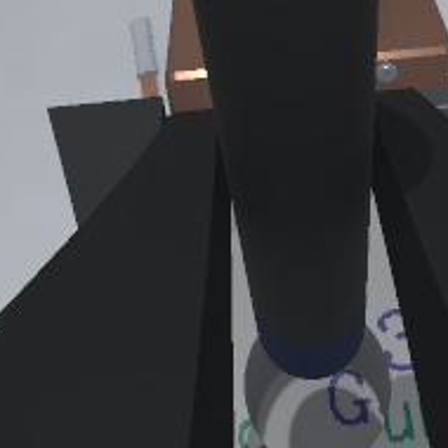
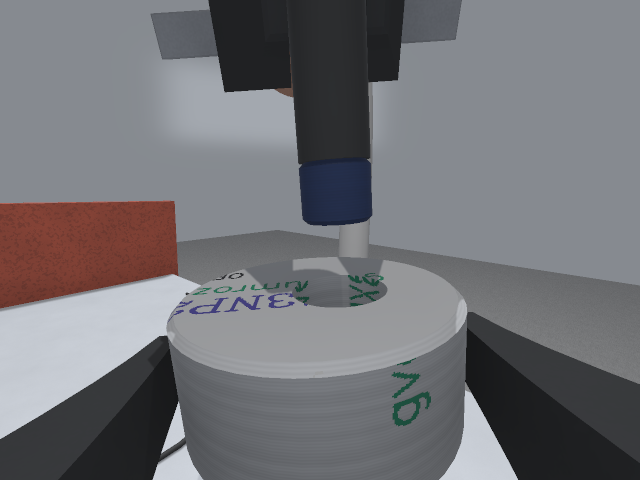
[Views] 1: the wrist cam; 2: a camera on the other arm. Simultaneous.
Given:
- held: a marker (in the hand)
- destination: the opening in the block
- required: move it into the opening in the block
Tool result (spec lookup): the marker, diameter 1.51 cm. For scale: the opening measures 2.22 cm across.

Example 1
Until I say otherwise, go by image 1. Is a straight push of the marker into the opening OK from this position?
Yes. It's lined up and straight, so slide it straight in.
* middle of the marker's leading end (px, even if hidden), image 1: (310, 320)
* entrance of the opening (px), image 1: (317, 380)
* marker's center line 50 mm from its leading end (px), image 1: (294, 111)
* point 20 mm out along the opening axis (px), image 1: (313, 328)
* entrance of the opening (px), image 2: (339, 289)
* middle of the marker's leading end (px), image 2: (337, 221)
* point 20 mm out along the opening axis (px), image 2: (334, 203)
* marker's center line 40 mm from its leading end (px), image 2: (326, 15)
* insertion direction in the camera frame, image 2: [0.07, 0.98, 0.19]
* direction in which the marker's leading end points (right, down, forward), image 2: [0.07, 0.98, 0.19]
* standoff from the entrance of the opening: 16.3 mm
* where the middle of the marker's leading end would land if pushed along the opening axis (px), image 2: (341, 292)
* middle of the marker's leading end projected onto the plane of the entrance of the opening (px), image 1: (314, 363)
